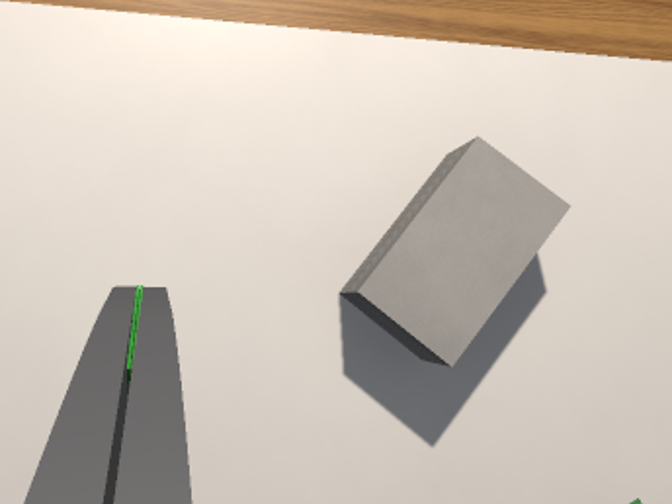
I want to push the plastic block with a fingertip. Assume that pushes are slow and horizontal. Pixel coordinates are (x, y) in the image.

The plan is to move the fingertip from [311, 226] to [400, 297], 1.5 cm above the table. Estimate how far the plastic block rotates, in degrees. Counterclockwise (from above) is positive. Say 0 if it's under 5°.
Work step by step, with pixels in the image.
In the image, it goes mostly right.
The center of mass is at [449, 251].
The push's line passes below the center of mass.
Pushing right, below the center of mass, turns it counterclockwise.
Answer: 34
